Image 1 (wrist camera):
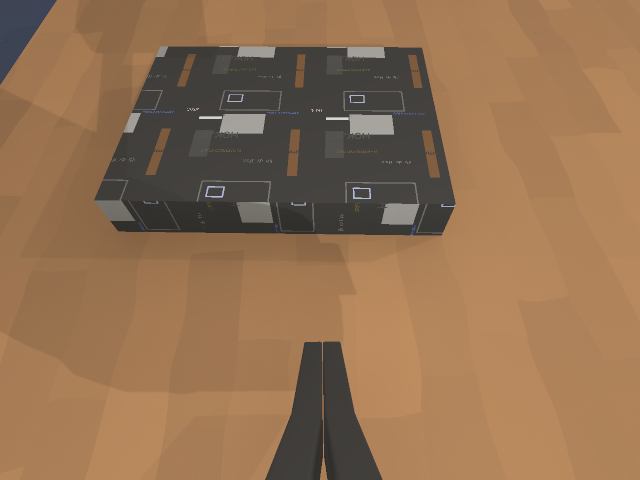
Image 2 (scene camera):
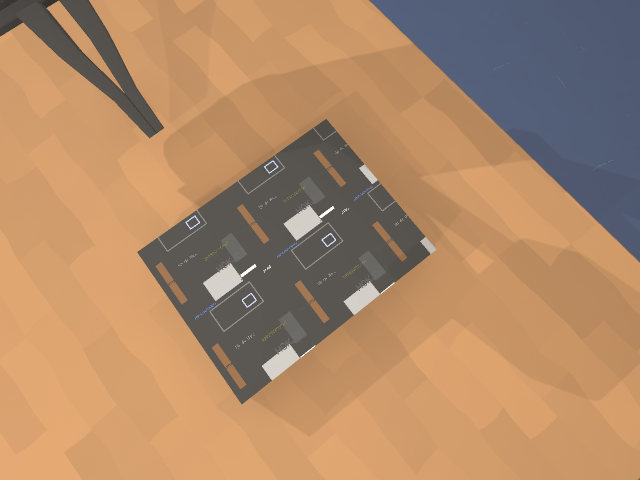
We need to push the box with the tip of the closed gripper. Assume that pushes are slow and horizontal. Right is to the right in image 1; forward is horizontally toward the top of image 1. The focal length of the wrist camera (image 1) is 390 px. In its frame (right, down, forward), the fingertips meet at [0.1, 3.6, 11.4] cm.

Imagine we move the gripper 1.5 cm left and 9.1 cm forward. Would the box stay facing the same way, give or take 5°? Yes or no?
Yes

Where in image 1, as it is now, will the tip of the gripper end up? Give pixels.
[285, 144]

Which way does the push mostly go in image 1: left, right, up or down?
up

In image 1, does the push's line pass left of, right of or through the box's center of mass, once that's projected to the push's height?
Through it

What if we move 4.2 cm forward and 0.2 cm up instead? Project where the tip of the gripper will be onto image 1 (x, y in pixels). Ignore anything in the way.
[322, 240]

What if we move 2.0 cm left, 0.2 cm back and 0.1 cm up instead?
[254, 370]

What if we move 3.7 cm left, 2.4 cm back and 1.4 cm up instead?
[162, 449]

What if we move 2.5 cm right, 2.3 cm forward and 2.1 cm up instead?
[410, 259]

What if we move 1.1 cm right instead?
[361, 362]
